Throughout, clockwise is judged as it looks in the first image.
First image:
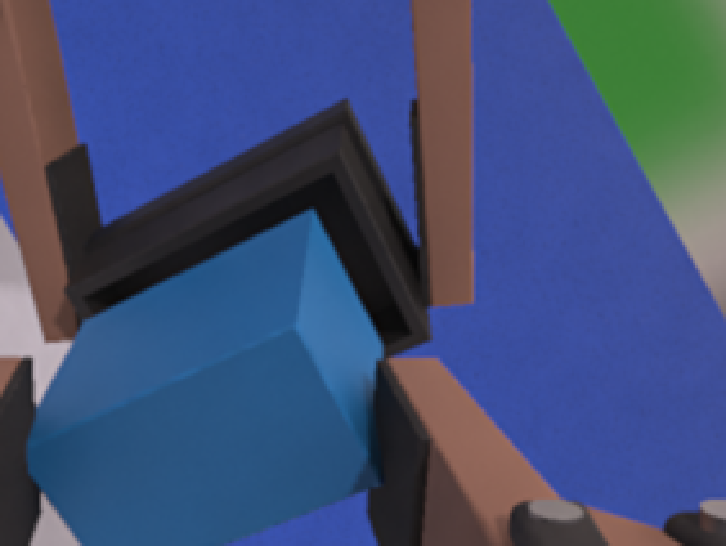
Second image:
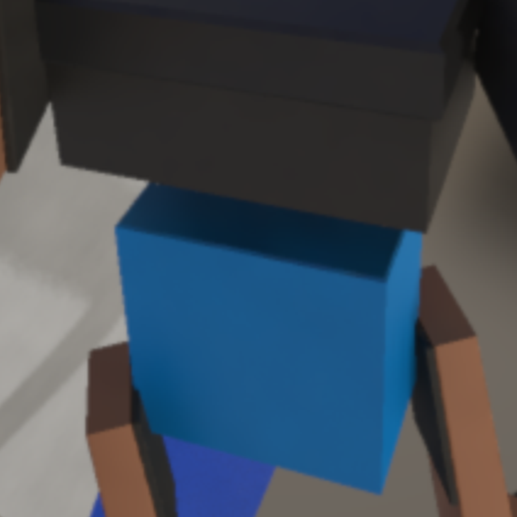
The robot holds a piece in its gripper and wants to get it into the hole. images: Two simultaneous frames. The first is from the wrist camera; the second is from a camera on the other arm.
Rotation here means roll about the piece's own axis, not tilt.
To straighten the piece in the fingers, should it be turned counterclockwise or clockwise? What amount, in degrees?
clockwise, 30 degrees

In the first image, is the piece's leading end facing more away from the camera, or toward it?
away
